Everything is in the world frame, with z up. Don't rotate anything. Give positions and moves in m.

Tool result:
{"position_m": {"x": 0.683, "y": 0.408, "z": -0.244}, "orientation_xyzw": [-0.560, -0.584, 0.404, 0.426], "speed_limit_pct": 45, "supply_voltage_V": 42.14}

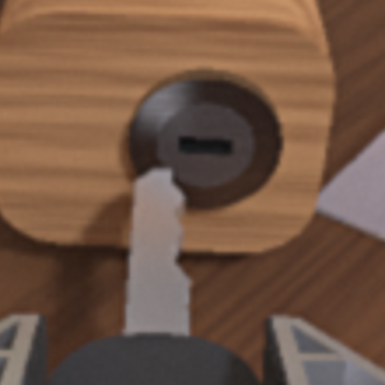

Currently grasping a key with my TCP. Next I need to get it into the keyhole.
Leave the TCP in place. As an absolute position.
{"x": 0.683, "y": 0.408, "z": -0.244}
